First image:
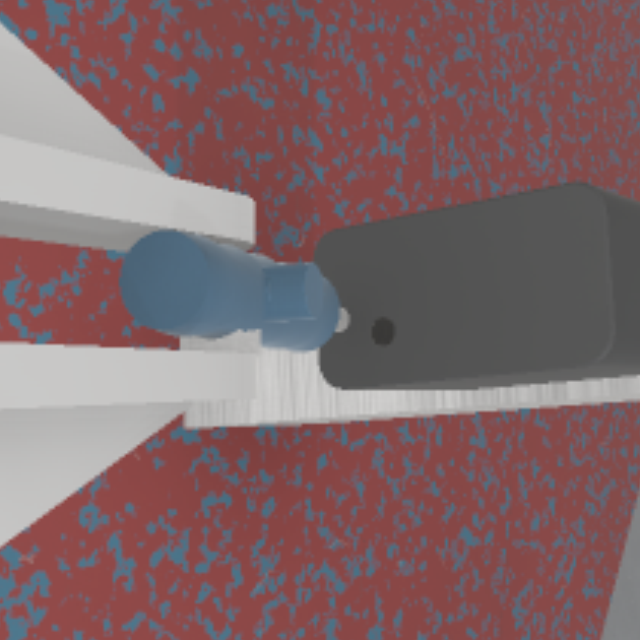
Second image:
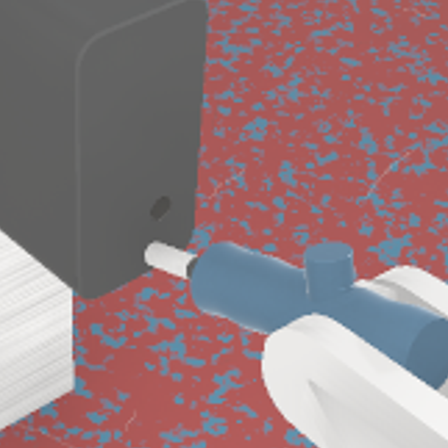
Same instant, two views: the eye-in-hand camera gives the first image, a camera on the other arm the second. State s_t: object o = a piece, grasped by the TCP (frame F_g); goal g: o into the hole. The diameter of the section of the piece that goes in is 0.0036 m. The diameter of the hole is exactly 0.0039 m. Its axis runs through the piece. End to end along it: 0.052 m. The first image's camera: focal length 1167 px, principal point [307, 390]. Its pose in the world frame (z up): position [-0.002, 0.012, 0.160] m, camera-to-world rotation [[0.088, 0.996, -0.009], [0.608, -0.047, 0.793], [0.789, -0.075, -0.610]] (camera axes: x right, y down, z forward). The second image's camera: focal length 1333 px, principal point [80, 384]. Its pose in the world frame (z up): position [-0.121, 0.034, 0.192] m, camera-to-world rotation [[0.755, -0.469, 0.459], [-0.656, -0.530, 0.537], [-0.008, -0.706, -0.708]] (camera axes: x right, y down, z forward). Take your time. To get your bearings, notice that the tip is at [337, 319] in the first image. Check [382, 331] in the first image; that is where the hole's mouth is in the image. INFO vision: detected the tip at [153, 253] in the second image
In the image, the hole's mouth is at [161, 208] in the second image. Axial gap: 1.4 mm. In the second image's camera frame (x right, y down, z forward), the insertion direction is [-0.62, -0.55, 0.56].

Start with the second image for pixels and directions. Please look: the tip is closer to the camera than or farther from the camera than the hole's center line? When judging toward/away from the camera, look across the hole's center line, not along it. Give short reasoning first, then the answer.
The second image: tip at [153, 253], hole at [161, 208]
The first image: tip at [337, 319], hole at [382, 331]
Let g be the gap along the axis, d the offset away from the second image's camera, and s the offset downward in the second image
s ≈ 6.0 mm
In the second image it looks 3.1 mm out along the axis: 0.81 g + 0.59 d - 0.01 s = 3.1
In the first image it looks -1.2 mm across the axis (down is positive): 0.76 d - 0.65 s = -1.2
Solving: g = 1.3 mm, d = 3.6 mm
Answer: Farther

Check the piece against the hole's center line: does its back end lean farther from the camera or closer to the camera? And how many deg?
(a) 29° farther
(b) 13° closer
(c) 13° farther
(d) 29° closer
b

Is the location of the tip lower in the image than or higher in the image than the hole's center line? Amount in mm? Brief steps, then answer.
Tip at [153, 253], hole at [161, 208]
Gap along the axis ≈ 1.4 mm
Pushed straight in, it lands at [147, 249]
Its miss has a component of 40.5 px down in the image
Scale that way ≈ 6.79 px/mm
Offset = 40.5 / 6.79 = 6.0 mm
Answer: Lower, 6.0 mm

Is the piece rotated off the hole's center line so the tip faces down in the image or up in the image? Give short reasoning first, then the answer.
Tip at [153, 253]
50 mm back along its center line: [416, 351]
If it were straight, that would be at [408, 447]
The difference has a component of 81.2 px up in the image
At about 8.1 px/mm, that's 81.2 / 8.1 = 10.0 mm
Its back end leans asin(10.0 / 50) = 12° that way, so its tip points down in the image
Answer: Down
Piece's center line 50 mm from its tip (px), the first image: [174, 282]
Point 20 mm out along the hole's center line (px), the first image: [291, 324]
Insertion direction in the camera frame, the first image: [0.61, 0.00, 0.79]
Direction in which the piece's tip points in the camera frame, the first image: [0.35, 0.02, 0.94]
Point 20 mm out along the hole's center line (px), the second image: [255, 277]
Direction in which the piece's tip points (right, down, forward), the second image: [-0.59, -0.31, 0.74]
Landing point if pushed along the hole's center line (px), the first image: [343, 320]

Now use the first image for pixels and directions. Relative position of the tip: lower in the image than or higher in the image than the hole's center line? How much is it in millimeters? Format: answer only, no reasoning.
Higher, 1.2 mm
